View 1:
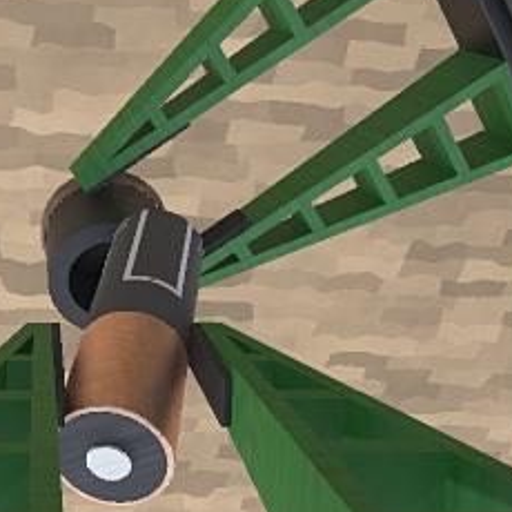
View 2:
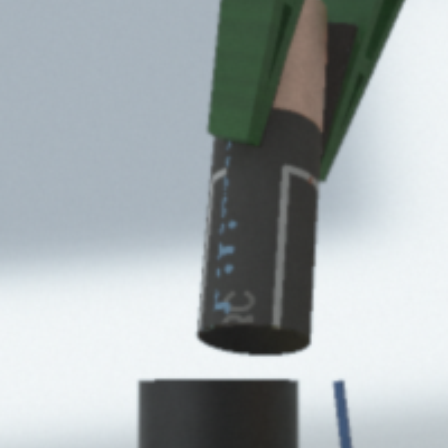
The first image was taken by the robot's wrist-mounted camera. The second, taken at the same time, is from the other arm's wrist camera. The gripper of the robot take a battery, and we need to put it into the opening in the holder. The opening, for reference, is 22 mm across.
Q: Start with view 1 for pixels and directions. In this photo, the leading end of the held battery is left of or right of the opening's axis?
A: right

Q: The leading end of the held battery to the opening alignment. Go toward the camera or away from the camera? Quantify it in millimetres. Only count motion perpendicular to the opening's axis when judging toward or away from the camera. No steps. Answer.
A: away, 10.1 mm

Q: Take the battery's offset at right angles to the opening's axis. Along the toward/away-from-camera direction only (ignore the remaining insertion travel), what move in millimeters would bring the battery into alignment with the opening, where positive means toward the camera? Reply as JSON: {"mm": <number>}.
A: {"mm": -10.1}

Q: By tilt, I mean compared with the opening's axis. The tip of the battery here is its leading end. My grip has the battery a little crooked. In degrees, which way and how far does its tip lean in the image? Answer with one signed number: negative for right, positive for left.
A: -13°
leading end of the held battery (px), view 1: (157, 248)
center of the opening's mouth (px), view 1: (112, 280)
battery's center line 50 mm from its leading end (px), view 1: (127, 382)
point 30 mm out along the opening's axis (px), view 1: (123, 352)
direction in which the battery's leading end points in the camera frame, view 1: [0.23, -0.42, 0.88]
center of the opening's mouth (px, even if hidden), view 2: (217, 380)
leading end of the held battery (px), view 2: (253, 341)
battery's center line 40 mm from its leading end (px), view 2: (266, 146)
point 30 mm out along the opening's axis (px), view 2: (216, 231)
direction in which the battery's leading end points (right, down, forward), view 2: [-0.10, 0.95, -0.28]
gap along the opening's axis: 6.7 mm
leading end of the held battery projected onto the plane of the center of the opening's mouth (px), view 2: (253, 378)
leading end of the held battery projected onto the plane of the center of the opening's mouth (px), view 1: (154, 235)
